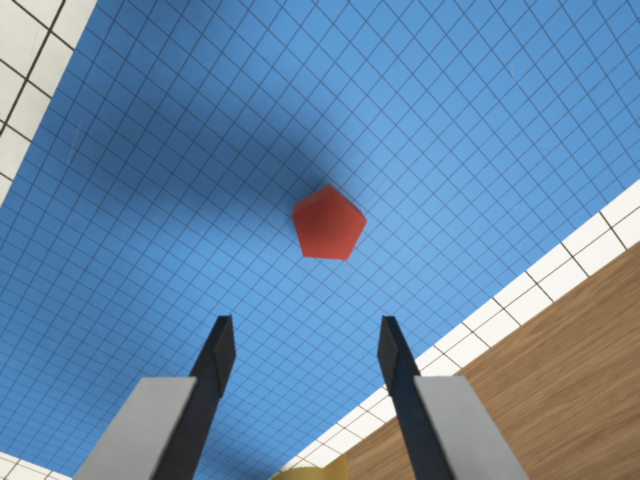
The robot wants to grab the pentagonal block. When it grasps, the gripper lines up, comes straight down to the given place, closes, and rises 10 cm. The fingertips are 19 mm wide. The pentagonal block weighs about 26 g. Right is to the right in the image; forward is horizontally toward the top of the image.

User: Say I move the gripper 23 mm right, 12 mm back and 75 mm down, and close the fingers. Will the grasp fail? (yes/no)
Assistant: yes
